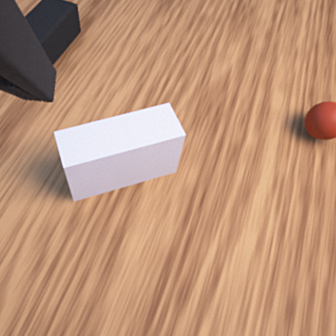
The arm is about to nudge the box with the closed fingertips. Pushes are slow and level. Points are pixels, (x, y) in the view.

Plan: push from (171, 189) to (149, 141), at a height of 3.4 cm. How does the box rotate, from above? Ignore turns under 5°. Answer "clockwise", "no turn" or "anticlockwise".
anticlockwise
